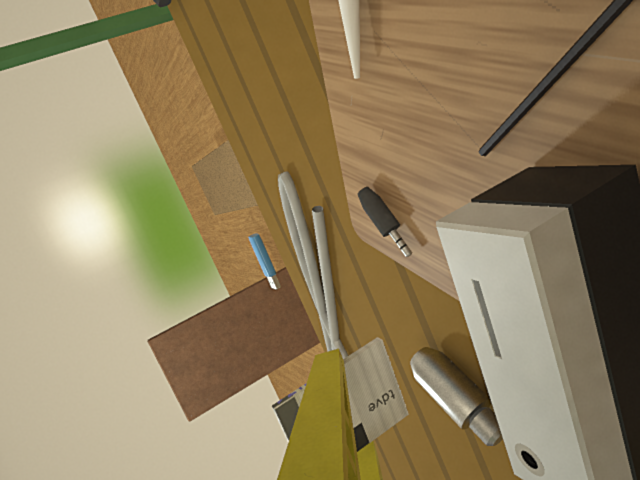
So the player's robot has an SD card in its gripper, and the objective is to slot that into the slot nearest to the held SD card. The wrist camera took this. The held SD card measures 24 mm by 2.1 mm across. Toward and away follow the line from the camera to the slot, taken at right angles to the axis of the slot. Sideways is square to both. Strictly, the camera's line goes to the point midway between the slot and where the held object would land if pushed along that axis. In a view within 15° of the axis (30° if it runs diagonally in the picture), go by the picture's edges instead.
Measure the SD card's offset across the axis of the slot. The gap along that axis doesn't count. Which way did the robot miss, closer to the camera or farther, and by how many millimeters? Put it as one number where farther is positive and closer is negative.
+5.5 mm
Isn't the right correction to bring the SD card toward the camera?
Yes
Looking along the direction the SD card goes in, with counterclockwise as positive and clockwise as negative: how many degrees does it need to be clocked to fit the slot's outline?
2°
